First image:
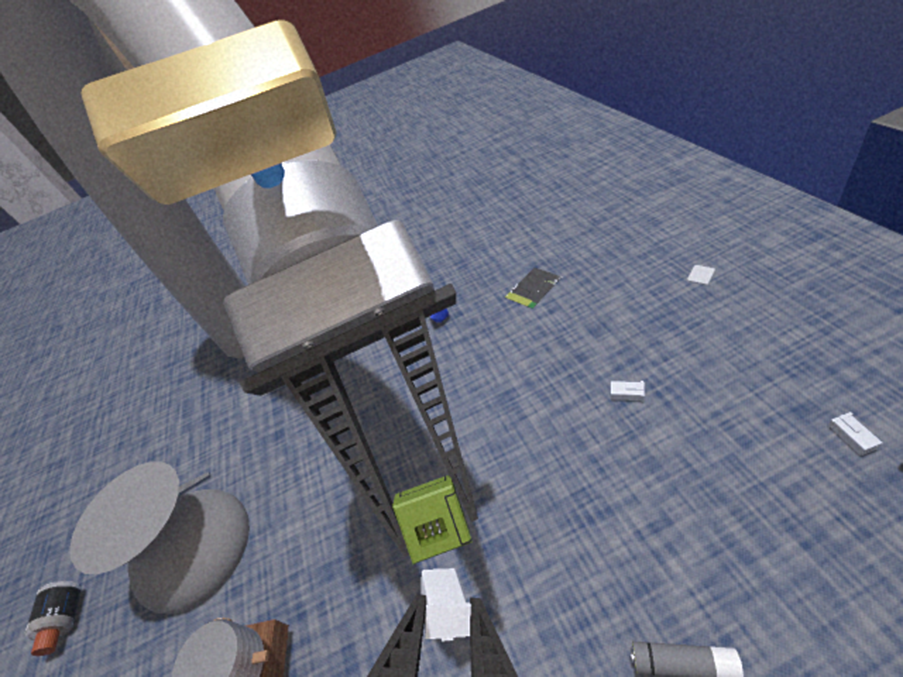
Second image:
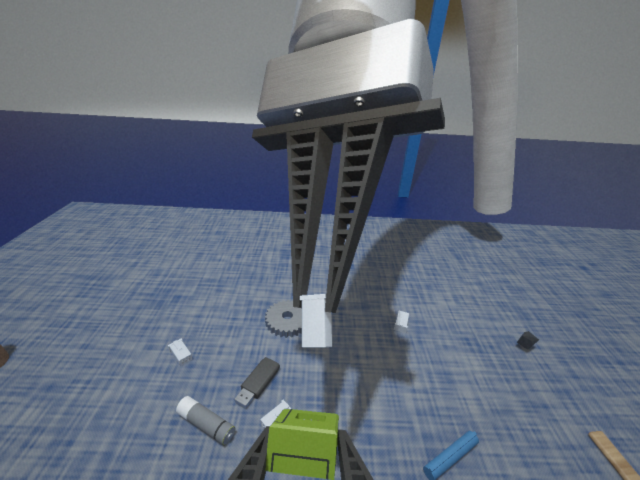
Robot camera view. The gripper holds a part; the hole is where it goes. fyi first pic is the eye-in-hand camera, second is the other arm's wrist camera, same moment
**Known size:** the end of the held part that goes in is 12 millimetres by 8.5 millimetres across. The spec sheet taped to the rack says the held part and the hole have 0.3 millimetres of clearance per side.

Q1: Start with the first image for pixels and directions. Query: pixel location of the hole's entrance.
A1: [431, 532]

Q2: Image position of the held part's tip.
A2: [438, 580]

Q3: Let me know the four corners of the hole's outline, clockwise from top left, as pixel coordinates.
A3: [413, 527], [442, 516], [449, 537], [420, 548]

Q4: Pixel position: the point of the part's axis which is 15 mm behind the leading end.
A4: [444, 605]

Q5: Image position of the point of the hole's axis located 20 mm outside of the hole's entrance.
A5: [432, 554]

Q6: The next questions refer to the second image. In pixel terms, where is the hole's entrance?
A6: [311, 417]

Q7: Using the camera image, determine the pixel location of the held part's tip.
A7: [317, 347]

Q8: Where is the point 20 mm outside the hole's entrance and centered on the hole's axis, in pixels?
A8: [314, 367]

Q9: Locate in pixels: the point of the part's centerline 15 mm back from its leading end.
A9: [316, 314]

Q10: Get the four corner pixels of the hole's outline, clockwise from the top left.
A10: [298, 412], [326, 415], [324, 421], [294, 418]

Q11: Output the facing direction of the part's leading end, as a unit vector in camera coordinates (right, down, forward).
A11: [0.02, 0.95, -0.30]

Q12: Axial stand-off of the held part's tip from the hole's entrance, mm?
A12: 28.0 mm

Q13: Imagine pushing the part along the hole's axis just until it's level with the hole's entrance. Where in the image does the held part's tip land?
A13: [312, 413]

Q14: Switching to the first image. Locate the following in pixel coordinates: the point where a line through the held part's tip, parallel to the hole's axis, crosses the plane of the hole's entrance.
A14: [436, 545]

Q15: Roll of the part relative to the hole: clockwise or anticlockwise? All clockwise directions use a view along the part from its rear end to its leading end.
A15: clockwise

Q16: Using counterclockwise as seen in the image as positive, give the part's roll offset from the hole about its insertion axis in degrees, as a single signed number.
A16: -21

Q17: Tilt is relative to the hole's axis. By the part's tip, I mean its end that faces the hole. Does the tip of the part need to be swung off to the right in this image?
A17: Yes.

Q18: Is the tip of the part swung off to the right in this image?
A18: No.

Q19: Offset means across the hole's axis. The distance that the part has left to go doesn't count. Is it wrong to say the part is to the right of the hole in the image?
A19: No

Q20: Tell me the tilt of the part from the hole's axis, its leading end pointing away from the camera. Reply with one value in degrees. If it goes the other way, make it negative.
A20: -1

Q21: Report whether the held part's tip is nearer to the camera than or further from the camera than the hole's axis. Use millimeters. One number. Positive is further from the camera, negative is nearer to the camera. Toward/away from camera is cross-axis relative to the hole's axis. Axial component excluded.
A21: 5.5

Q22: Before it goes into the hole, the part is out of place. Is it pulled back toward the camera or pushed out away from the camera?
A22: Pushed out

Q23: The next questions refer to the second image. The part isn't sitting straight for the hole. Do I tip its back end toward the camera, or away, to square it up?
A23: Toward

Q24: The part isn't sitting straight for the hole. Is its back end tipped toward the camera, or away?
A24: Away
